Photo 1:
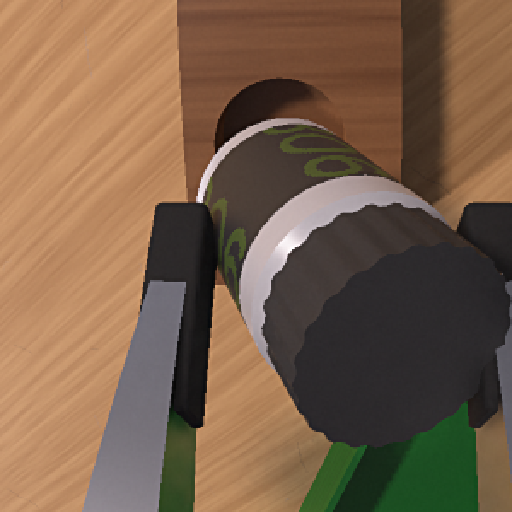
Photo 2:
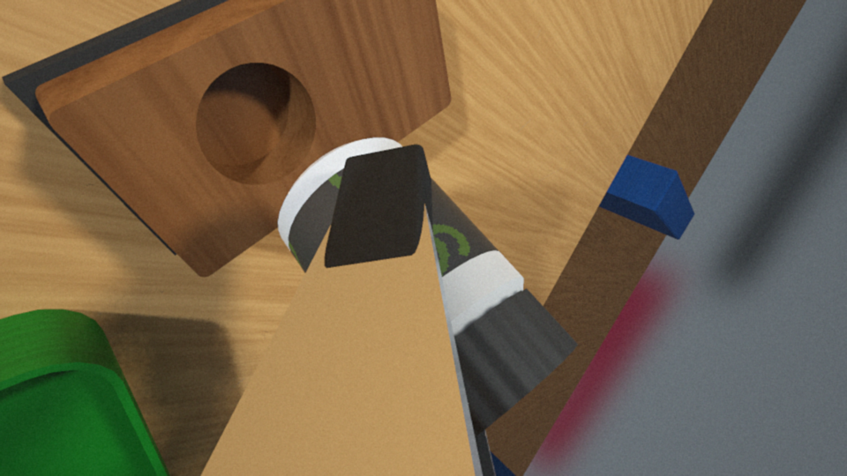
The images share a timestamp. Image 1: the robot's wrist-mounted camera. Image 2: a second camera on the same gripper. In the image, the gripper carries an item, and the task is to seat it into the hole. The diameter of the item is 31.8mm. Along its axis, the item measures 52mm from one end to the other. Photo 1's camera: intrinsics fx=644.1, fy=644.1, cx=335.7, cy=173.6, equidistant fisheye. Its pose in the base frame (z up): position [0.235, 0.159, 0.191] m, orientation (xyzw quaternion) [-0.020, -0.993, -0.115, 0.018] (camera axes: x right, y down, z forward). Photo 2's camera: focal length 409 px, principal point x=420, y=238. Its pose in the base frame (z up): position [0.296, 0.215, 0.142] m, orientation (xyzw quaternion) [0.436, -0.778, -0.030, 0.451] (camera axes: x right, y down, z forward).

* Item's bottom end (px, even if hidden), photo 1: x=277, y=197
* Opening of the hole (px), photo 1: x=280, y=144
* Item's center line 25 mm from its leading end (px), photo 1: x=326, y=255
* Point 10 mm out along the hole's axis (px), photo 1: x=278, y=152
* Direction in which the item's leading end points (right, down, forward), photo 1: [-0.38, -0.33, 0.86]
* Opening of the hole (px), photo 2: x=261, y=127
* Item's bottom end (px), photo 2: x=343, y=192
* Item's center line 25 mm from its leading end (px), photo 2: x=412, y=279
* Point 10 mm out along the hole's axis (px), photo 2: x=279, y=138
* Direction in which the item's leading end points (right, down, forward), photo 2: [-0.60, -0.72, 0.35]
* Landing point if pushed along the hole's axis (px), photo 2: x=257, y=135
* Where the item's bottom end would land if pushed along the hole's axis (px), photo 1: x=285, y=153

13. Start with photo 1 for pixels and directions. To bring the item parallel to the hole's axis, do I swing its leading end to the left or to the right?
Right

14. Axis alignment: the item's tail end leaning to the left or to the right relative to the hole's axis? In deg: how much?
Right, 20.1°

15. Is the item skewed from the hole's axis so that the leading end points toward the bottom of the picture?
No

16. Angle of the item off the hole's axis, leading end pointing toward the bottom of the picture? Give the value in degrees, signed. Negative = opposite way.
-7.3

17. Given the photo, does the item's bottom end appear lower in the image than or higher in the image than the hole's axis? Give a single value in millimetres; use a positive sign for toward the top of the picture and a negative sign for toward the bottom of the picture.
-2

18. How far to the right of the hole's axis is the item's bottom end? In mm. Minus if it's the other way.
1

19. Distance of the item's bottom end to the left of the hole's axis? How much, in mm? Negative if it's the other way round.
-1

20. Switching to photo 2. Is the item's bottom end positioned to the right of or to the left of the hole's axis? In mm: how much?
Left, 2 mm

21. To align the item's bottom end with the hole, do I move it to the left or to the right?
Right
